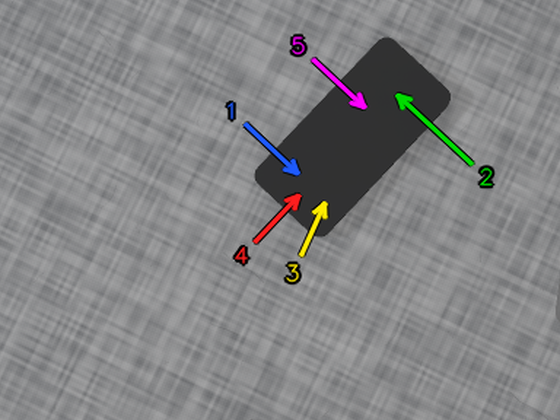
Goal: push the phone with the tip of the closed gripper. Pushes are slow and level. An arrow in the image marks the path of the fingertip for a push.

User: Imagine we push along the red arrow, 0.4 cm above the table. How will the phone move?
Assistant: It slides along with almost no turn.
